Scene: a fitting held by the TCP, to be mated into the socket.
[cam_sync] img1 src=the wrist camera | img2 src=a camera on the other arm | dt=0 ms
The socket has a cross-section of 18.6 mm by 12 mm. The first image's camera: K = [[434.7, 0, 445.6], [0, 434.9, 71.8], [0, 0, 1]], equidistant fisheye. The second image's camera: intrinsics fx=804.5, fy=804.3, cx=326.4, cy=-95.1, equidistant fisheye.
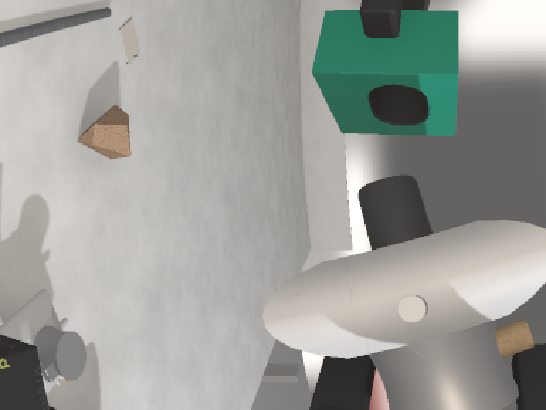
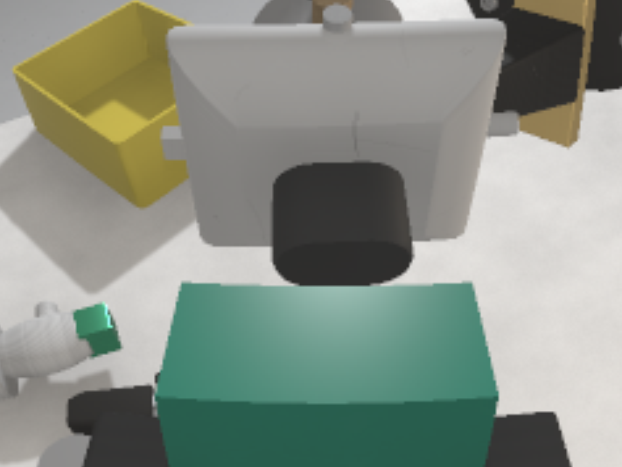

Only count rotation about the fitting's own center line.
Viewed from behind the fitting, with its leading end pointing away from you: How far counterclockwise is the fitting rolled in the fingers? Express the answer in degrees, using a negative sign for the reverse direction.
0
